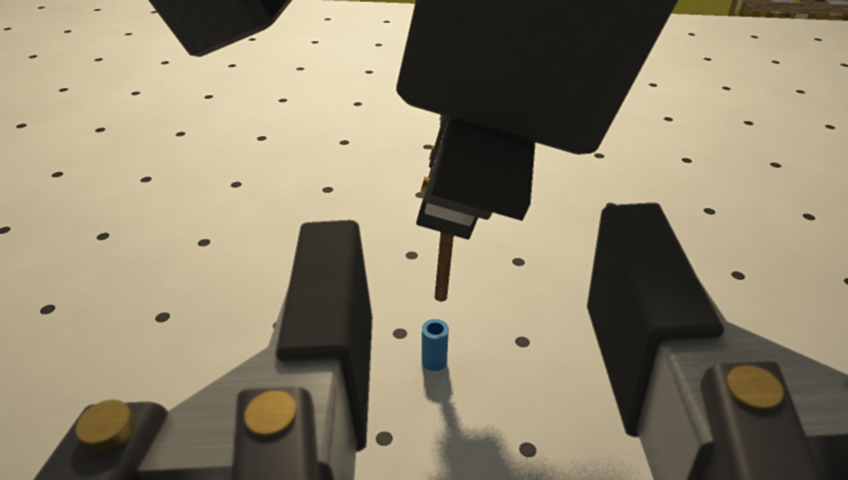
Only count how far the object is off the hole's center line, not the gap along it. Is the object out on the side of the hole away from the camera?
Yes

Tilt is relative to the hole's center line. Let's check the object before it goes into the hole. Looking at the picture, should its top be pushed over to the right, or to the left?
Left

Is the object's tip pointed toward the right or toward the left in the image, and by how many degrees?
Toward the left, 3°

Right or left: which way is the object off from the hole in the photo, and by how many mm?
Right, 1.6 mm

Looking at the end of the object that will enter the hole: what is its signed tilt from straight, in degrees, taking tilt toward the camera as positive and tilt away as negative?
10°

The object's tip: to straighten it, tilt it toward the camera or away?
Away, by 10°.
